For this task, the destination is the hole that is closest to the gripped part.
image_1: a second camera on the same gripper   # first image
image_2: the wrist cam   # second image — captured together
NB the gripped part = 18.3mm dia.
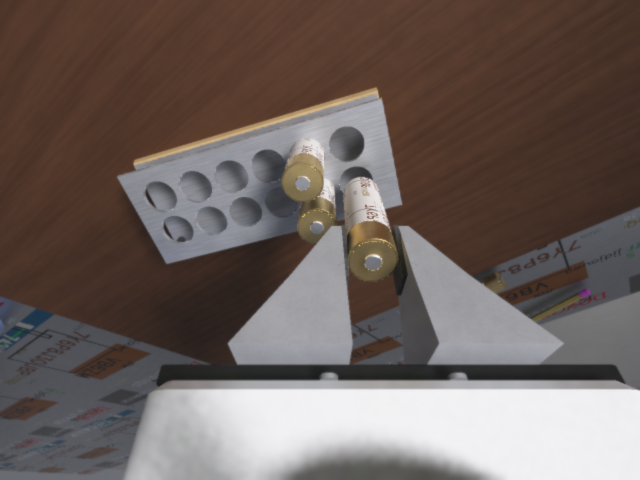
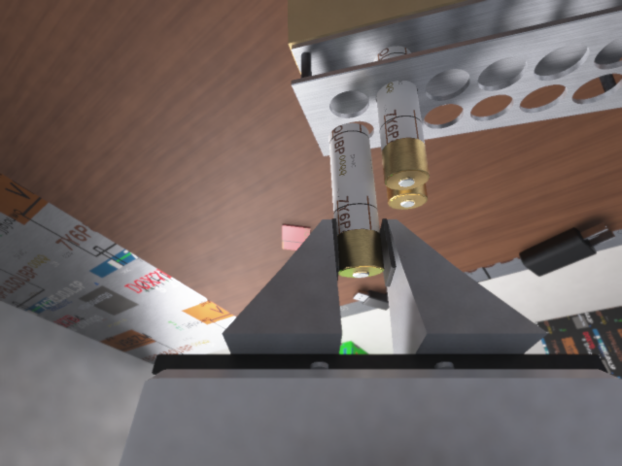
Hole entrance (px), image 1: [356, 182]
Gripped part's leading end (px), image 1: [360, 193]
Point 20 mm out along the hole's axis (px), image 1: [359, 195]
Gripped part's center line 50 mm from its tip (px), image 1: [369, 240]
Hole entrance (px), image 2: [349, 105]
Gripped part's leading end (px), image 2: [348, 135]
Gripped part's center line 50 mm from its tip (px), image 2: [357, 236]
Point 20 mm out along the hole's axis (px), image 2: [351, 140]
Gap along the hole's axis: 17.0 mm
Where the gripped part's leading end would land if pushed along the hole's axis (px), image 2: [347, 105]
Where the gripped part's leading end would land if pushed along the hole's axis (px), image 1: [358, 182]
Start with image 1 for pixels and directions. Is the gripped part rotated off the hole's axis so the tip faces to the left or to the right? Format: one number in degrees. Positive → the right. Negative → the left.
2
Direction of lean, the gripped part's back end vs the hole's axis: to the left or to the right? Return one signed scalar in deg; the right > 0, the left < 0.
-2
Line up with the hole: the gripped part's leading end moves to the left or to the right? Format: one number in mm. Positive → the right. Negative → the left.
-1.1
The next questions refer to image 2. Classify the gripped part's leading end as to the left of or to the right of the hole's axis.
Left
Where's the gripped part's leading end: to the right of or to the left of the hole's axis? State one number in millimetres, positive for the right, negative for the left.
-1.1
